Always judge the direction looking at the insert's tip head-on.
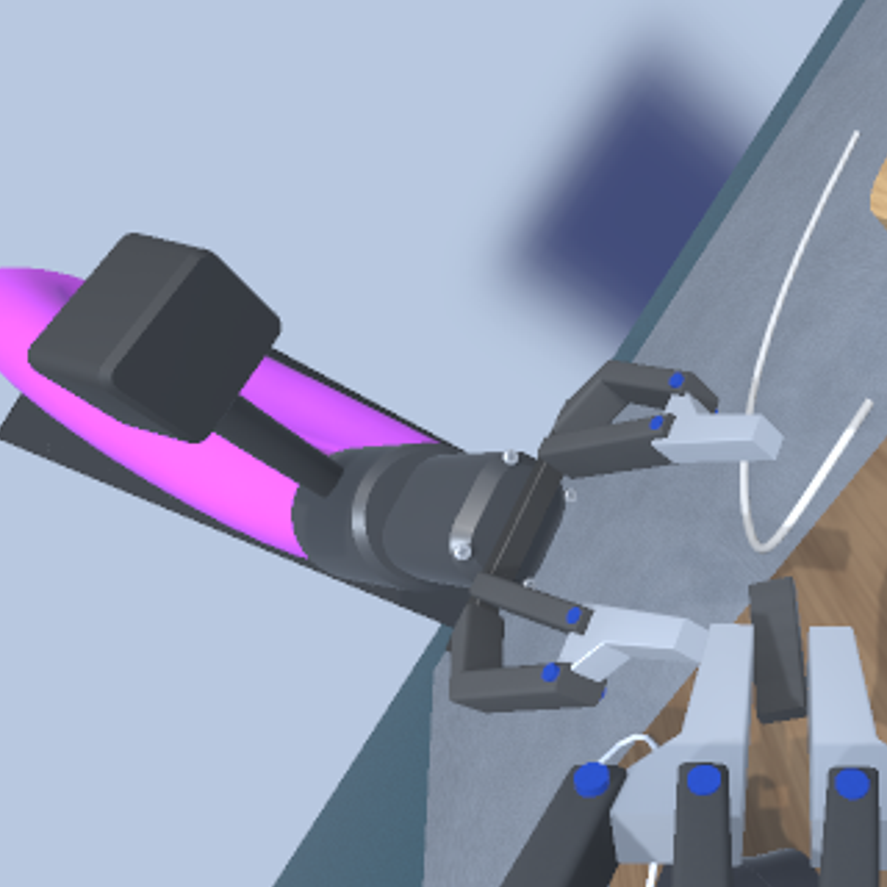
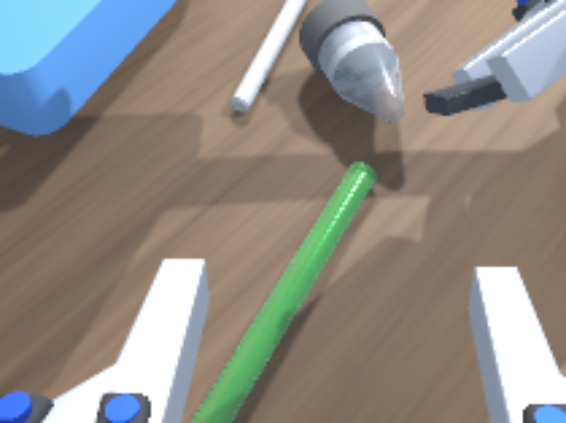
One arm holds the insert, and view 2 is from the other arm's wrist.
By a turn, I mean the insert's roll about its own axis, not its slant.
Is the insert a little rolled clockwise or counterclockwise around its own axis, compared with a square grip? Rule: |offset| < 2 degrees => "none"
clockwise
